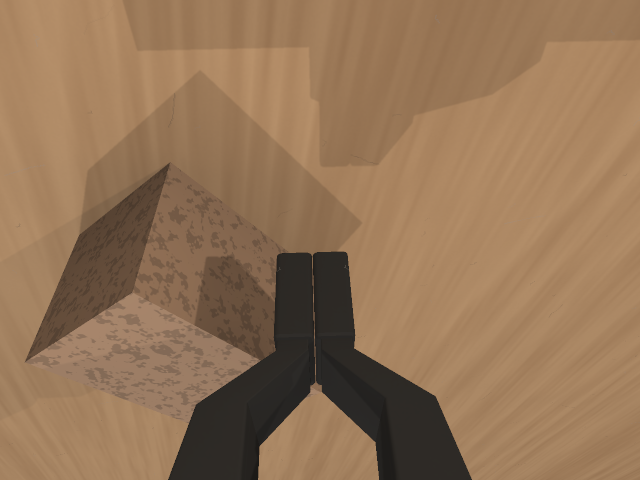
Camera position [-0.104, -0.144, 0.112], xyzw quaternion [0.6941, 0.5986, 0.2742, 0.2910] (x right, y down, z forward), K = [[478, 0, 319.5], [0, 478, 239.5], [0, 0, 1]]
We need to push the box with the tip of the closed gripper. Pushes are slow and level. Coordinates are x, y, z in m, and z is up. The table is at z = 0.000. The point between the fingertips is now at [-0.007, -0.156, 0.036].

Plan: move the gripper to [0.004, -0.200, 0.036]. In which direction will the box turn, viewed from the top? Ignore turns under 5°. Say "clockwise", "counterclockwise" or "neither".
counterclockwise

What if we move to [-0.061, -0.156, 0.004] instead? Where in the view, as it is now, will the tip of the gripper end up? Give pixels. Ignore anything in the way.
[274, 17]

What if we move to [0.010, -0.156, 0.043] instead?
[322, 339]
